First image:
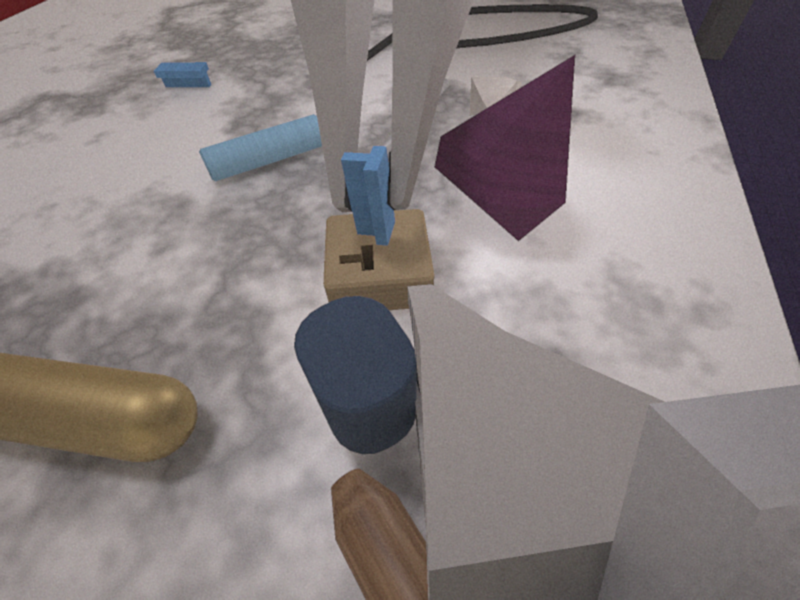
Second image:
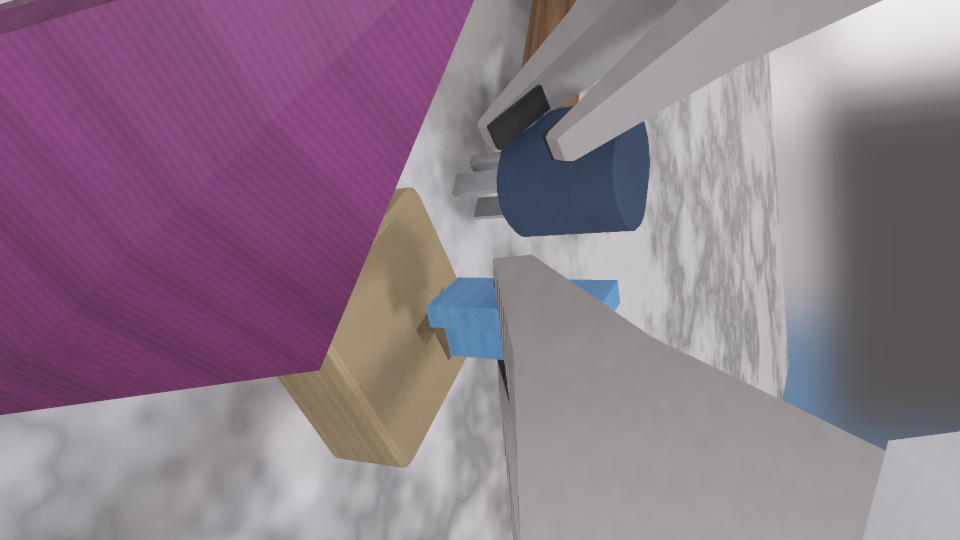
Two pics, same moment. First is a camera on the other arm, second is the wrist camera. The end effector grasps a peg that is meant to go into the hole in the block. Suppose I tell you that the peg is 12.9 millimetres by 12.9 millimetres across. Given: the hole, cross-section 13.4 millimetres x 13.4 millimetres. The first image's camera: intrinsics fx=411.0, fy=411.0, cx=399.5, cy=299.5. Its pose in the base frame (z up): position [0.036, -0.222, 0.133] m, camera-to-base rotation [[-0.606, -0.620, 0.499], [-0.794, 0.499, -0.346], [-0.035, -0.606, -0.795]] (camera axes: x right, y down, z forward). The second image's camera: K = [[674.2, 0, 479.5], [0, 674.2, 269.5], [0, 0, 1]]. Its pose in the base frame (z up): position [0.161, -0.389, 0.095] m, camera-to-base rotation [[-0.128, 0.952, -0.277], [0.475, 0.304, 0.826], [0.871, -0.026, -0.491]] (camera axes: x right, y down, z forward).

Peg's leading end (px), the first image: (375, 232)
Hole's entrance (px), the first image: (356, 258)
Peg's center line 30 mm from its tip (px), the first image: (363, 163)
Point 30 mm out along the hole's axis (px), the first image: (345, 195)
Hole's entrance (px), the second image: (442, 331)
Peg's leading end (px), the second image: (449, 321)
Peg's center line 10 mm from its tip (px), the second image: (495, 323)
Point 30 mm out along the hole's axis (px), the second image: (575, 334)
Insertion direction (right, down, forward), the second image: [-0.87, 0.03, 0.49]
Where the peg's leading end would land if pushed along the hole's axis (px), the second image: (416, 320)
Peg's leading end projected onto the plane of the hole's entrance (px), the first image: (376, 246)
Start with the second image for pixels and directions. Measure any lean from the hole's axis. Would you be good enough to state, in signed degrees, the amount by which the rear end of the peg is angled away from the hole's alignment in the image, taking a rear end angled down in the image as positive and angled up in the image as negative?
+2°
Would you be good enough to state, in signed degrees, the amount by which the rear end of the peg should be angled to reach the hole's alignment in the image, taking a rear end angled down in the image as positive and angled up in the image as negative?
-2°
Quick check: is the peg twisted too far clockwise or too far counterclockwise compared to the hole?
clockwise
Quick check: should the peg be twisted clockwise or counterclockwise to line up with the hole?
counterclockwise
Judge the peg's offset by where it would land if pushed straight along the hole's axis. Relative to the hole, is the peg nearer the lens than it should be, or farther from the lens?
Nearer
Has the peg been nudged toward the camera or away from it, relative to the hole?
Toward it
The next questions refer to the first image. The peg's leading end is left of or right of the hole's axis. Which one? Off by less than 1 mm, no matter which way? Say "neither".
Right
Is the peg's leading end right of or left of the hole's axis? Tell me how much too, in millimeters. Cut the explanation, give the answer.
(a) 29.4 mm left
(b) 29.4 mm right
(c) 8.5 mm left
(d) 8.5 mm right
d
